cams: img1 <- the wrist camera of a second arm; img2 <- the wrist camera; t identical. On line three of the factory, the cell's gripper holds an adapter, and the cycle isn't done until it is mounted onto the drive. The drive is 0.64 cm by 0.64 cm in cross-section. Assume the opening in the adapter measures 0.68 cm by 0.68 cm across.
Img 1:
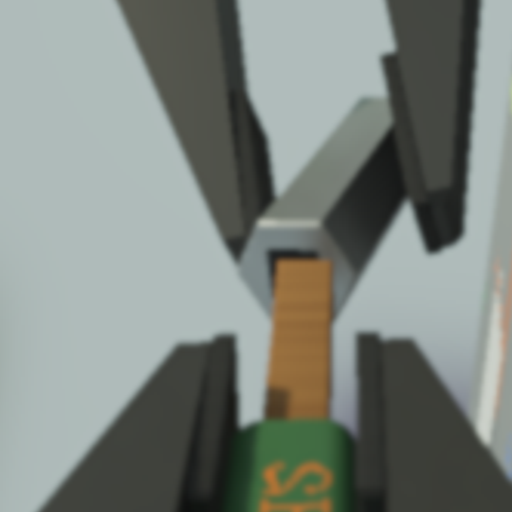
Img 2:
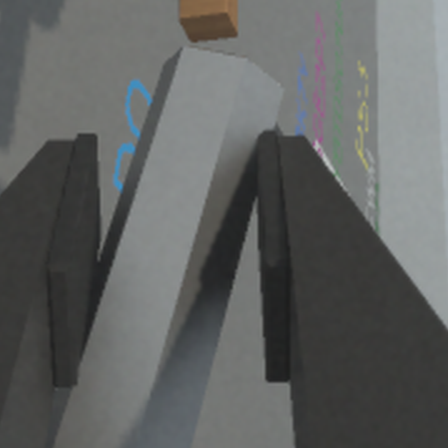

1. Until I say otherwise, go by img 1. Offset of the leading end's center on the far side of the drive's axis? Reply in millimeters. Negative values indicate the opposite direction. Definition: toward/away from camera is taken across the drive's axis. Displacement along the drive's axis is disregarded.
1.8
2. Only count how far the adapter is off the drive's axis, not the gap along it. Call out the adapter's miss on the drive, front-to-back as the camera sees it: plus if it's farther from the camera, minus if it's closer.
+1.8 mm
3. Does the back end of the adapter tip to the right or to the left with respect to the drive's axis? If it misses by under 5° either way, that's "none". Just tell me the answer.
Right
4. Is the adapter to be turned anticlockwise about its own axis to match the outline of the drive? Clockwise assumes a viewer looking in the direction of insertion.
Yes
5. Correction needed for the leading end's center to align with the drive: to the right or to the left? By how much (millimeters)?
Right, 1.4 mm
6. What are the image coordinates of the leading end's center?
(295, 274)
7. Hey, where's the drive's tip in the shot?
(306, 285)
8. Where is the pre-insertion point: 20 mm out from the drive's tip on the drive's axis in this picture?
(310, 209)
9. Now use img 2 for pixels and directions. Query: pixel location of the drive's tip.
(208, 27)
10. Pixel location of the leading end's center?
(223, 74)
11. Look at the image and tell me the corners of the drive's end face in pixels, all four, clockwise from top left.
(177, 18), (227, 12), (239, 36), (190, 43)
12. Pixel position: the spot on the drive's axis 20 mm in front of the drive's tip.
(207, 186)
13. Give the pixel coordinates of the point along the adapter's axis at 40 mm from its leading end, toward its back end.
(115, 436)
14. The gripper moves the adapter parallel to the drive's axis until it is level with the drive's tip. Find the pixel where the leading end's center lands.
(223, 32)
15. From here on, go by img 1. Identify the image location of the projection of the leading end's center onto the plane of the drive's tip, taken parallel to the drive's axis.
(293, 298)
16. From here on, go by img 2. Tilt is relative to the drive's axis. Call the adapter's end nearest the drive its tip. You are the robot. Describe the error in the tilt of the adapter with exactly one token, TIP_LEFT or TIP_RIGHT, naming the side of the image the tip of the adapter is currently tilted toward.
TIP_RIGHT
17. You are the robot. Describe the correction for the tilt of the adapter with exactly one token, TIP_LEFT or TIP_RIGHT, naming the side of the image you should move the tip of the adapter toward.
TIP_LEFT
